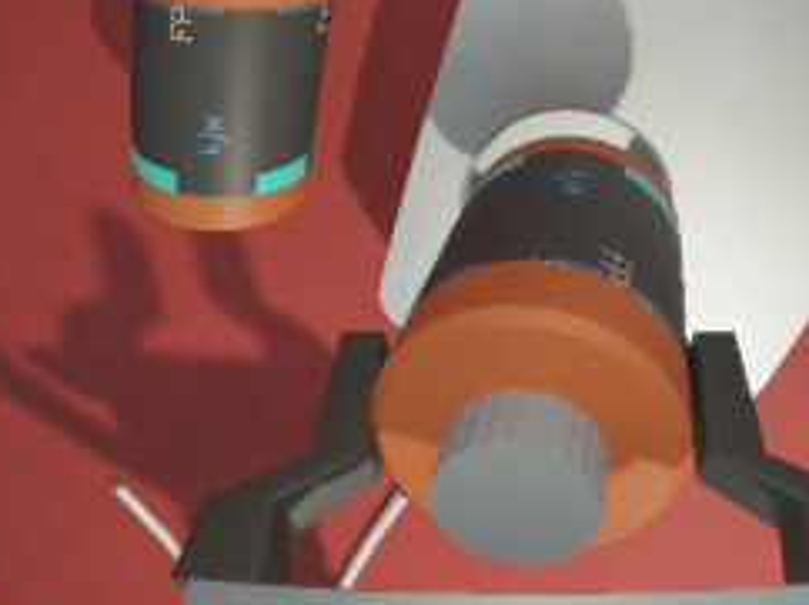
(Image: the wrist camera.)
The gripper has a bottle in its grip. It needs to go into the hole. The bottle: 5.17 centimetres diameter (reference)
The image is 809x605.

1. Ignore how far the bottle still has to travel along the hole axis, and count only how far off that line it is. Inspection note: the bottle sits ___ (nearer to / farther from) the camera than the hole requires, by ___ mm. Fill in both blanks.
Nearer to, 6.6 mm
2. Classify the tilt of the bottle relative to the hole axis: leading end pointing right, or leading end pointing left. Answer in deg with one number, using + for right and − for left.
7.2
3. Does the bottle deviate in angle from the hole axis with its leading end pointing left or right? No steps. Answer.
right
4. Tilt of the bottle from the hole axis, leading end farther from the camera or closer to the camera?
farther
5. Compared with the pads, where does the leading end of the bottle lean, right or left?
right
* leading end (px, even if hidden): (571, 234)
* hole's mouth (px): (566, 205)
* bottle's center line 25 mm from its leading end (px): (560, 287)
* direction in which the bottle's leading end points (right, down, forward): [0.13, -0.60, 0.79]
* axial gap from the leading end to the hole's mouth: 26.1 mm
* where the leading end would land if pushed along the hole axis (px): (568, 184)
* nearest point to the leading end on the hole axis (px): (570, 257)
